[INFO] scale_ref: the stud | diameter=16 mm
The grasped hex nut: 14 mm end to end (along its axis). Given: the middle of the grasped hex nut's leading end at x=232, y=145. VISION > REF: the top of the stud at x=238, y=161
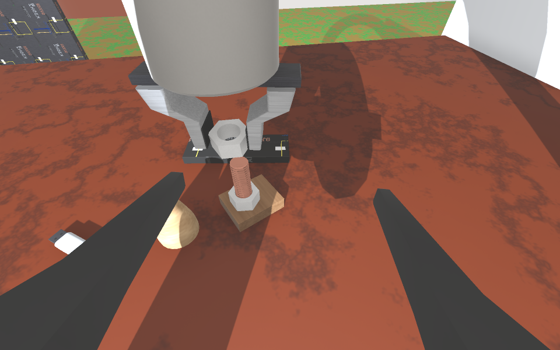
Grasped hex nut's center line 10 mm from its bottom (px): x=229, y=135
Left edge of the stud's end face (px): x=230, y=163
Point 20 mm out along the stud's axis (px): x=235, y=142
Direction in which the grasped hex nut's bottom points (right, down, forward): [0.01, 0.57, 0.82]
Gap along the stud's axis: 23 mm
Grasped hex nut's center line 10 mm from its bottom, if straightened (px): x=230, y=134
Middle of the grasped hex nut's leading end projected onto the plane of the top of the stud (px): x=236, y=167
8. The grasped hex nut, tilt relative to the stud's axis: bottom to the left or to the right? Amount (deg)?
Right, 3 degrees
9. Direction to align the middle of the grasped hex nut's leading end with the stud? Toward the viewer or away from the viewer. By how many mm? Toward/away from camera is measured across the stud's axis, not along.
Away, 6 mm
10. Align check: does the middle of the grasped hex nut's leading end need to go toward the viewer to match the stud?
No
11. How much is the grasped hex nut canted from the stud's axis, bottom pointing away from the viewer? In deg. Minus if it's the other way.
8
